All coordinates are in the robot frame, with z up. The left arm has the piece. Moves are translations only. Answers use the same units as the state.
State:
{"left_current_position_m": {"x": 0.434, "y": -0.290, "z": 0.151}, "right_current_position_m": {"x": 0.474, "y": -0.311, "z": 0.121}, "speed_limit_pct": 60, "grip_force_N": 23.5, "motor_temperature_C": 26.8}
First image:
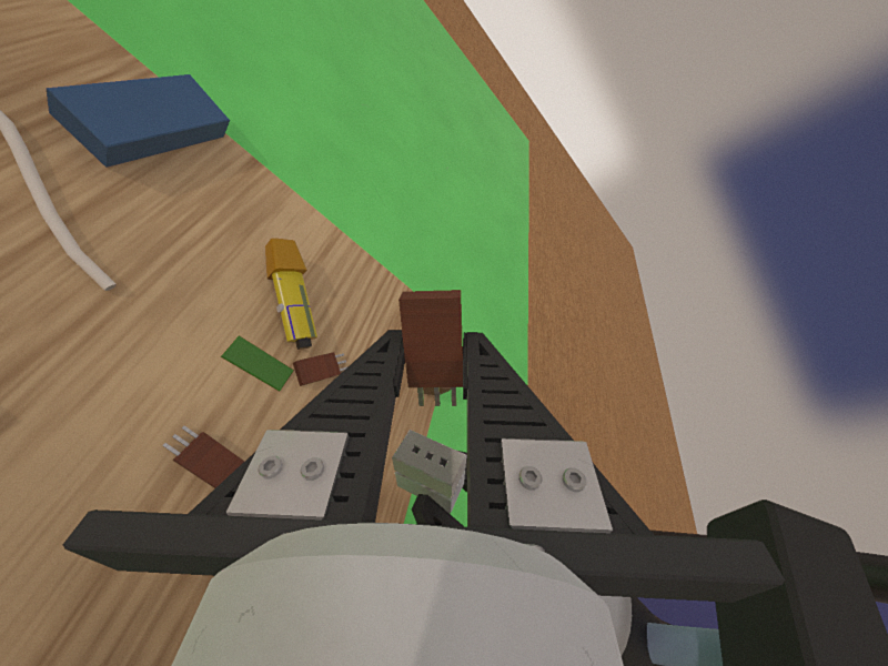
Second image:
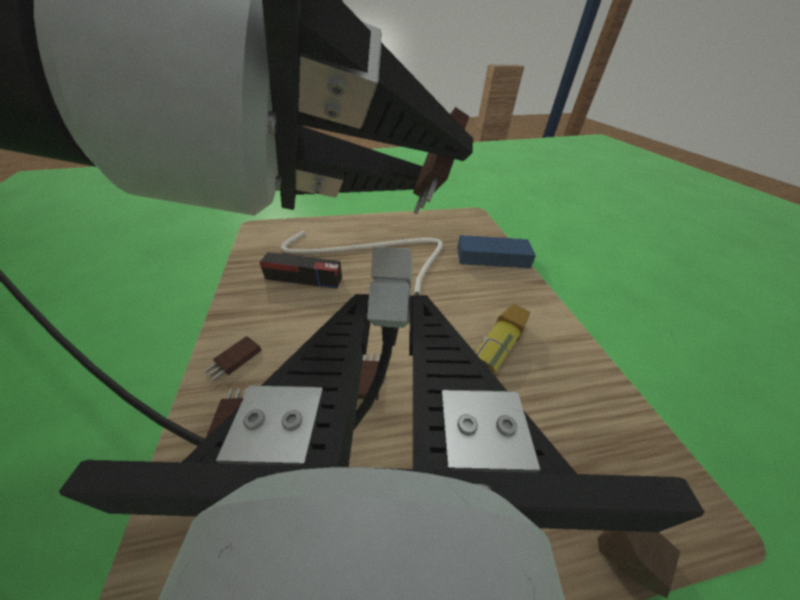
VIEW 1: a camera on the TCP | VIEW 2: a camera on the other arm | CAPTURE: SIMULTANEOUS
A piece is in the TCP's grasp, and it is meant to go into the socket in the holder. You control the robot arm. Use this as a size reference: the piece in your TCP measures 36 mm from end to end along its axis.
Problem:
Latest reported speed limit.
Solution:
60%
